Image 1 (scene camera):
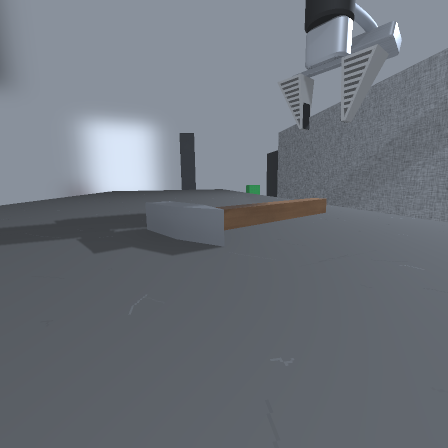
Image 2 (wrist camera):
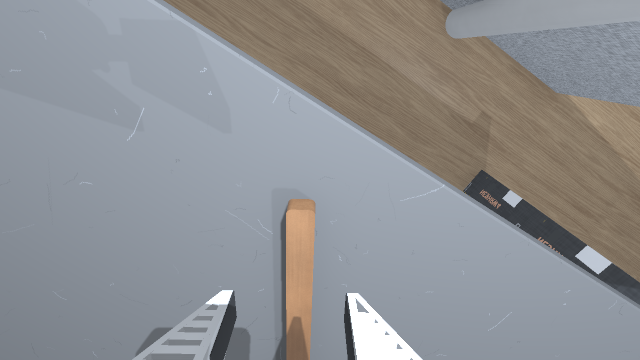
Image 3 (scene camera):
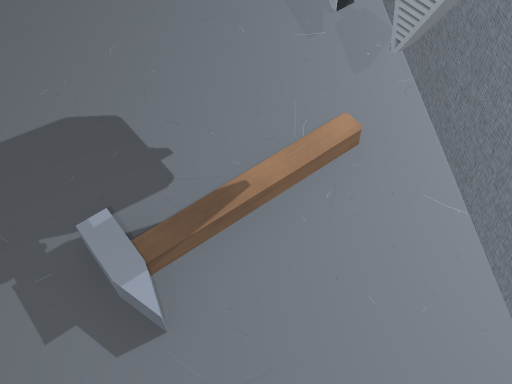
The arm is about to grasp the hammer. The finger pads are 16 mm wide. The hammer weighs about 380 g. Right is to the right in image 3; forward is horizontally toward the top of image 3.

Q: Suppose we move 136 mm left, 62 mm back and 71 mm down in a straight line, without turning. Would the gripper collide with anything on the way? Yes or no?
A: No
